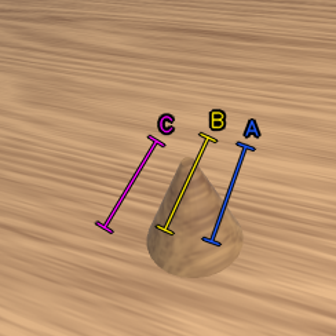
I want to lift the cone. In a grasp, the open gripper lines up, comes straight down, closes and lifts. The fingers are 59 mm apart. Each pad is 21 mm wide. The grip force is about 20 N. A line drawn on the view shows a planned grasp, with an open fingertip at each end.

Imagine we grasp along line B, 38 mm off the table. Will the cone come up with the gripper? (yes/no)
yes
